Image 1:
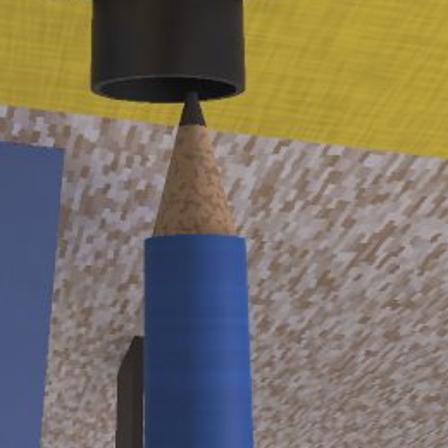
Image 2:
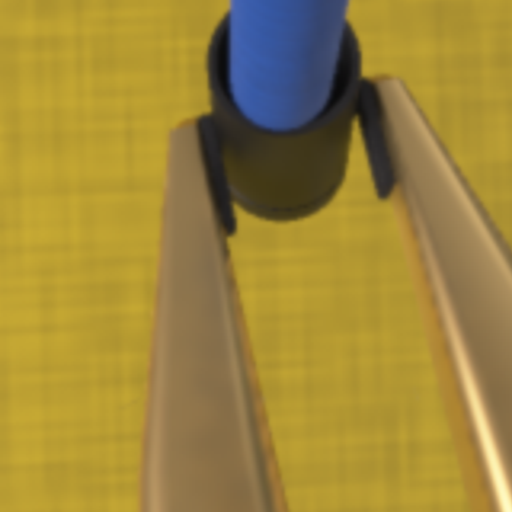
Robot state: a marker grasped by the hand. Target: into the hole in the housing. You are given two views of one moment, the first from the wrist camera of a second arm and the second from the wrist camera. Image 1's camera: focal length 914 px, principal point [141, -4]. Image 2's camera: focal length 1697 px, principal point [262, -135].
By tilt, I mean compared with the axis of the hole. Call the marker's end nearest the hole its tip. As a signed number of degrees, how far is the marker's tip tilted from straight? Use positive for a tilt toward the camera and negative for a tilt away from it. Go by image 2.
-5°
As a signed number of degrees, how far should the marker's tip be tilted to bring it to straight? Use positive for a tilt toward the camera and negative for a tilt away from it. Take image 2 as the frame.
+5°
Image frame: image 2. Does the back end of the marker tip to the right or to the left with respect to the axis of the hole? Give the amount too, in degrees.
1° right
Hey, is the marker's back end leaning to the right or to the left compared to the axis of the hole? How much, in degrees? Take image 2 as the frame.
1° right
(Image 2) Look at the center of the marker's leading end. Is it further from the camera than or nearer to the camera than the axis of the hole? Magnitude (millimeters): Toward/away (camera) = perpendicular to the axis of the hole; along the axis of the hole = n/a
9.2 mm nearer
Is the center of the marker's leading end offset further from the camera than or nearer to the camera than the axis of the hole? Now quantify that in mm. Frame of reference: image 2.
9.2 mm nearer
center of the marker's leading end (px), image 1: [191, 93]
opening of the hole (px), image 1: [167, 90]
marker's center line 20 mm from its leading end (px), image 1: [194, 235]
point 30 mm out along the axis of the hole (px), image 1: [168, 295]
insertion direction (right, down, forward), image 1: [0.00, -0.96, 0.28]
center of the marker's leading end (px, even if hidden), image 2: [277, 114]
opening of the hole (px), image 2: [284, 61]
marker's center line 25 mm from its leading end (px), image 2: [281, 72]
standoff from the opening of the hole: 2.0 mm
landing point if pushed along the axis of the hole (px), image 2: [277, 119]
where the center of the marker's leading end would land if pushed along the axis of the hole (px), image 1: [191, 79]
